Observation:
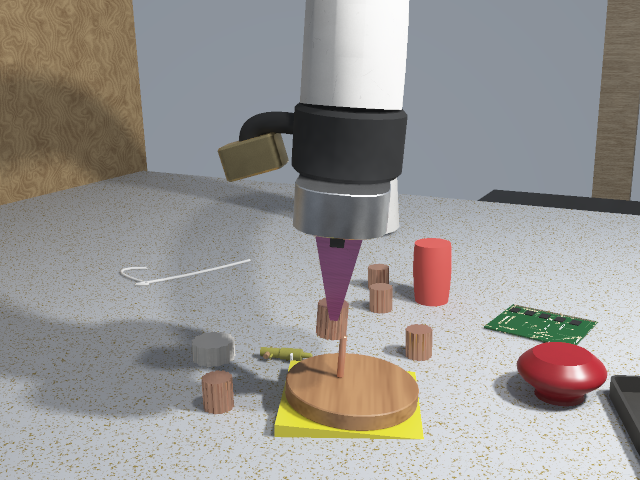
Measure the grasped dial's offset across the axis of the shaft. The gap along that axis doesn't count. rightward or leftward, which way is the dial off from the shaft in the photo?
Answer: leftward
